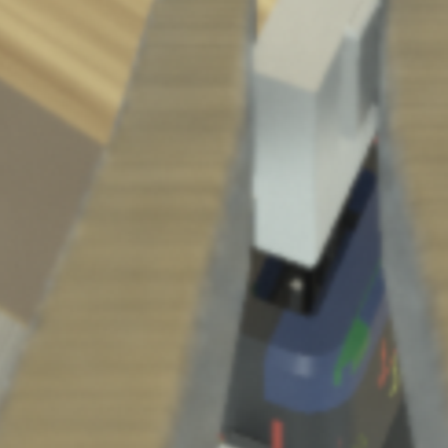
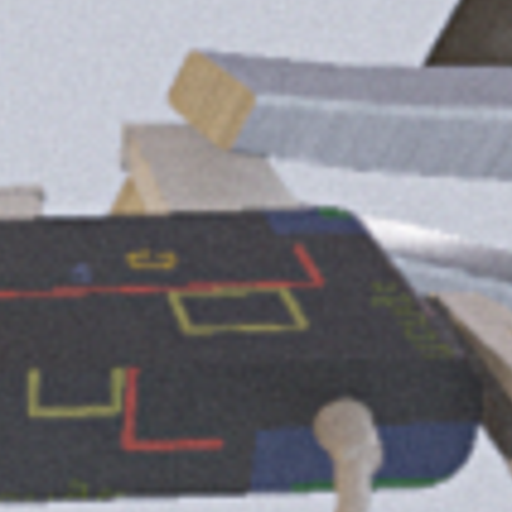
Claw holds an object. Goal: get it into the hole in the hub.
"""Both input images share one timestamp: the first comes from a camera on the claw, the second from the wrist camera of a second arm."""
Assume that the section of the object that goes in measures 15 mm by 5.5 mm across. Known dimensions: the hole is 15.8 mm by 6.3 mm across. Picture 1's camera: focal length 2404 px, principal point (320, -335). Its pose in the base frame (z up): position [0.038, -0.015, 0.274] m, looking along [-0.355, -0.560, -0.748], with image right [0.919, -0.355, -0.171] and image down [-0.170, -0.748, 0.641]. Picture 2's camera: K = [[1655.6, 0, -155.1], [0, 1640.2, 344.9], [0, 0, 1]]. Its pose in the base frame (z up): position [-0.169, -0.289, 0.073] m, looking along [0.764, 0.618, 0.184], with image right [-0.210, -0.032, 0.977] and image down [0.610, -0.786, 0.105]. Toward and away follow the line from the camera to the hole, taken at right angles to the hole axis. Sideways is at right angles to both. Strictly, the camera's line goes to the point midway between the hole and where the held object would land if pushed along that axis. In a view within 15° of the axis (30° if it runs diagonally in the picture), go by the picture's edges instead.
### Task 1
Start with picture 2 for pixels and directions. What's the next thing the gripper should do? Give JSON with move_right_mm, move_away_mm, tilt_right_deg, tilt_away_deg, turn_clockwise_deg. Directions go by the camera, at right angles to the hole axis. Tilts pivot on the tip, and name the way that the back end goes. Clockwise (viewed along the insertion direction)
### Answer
{"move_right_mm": -0.1, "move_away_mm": -0.1, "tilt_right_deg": 0, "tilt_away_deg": 0, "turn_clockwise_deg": 0}
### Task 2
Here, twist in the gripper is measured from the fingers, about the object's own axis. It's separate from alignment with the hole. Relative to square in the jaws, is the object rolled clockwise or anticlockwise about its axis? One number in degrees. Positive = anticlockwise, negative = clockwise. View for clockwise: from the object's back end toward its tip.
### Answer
-22
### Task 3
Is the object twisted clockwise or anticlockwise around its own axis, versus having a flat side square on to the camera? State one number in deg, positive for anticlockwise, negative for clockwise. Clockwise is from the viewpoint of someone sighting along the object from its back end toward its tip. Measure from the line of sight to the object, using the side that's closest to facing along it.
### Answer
+30
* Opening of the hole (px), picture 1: (315, 233)
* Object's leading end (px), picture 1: (316, 186)
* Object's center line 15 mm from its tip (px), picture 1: (318, 86)
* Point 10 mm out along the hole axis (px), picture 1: (317, 171)
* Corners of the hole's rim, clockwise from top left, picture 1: (316, 151), (380, 174), (315, 320), (248, 295)
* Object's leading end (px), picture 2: (233, 230)
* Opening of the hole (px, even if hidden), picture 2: (249, 260)
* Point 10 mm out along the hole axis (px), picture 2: (228, 223)
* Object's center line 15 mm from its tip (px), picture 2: (204, 179)
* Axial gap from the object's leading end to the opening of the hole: 8 mm
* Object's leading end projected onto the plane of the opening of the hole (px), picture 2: (250, 260)
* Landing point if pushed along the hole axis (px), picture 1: (315, 234)
